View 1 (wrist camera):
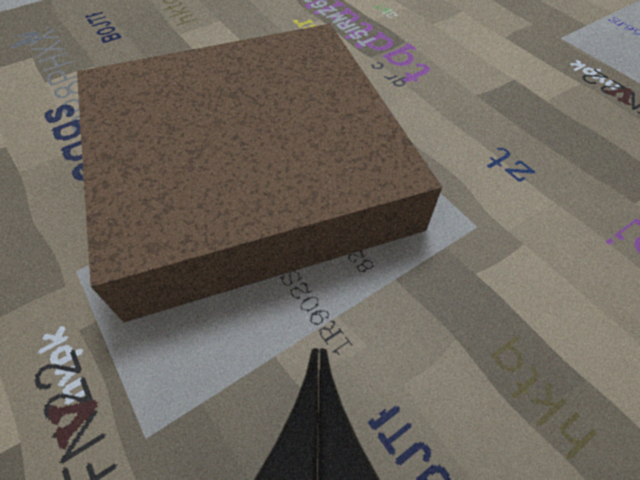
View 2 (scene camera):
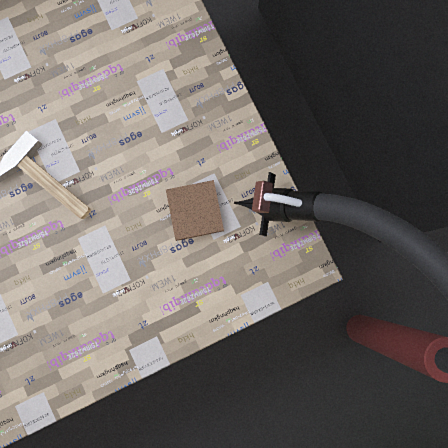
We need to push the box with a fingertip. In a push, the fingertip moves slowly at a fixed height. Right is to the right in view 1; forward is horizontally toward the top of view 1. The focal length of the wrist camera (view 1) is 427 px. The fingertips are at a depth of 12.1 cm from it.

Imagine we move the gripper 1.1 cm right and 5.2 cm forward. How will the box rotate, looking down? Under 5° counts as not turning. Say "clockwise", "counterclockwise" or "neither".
counterclockwise

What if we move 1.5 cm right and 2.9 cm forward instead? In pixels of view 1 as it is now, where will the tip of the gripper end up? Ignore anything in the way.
(366, 268)
